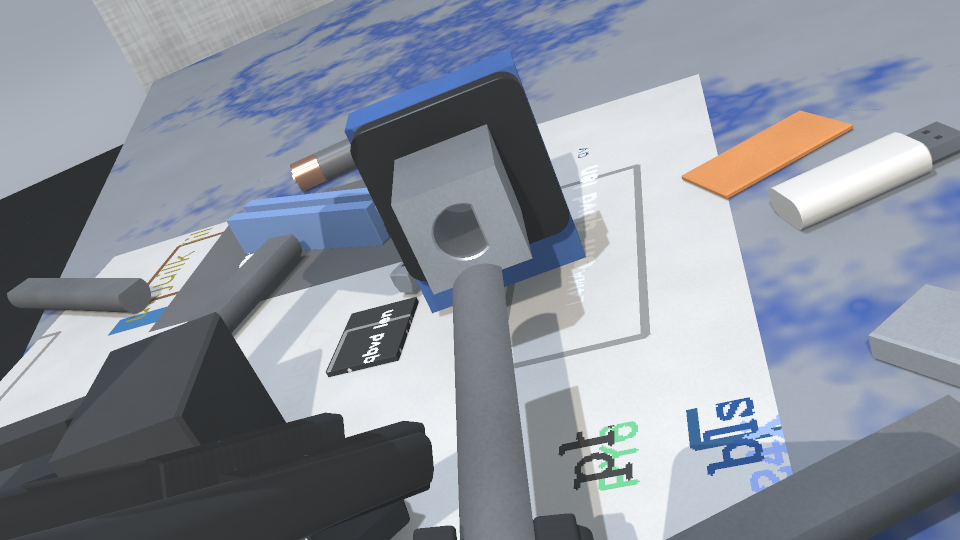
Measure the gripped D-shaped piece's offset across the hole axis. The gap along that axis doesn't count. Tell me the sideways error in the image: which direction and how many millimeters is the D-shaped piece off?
Right, 4 mm
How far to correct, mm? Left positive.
4 mm
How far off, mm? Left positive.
-4 mm
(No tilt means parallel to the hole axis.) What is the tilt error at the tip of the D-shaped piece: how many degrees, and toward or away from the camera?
3° toward the camera
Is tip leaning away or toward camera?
toward
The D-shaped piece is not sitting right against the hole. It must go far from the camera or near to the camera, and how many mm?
Near to the camera, by 2 mm.
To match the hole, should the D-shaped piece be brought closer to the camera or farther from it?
Closer
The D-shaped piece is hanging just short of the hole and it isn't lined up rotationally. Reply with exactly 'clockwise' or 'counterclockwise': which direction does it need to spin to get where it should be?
counterclockwise
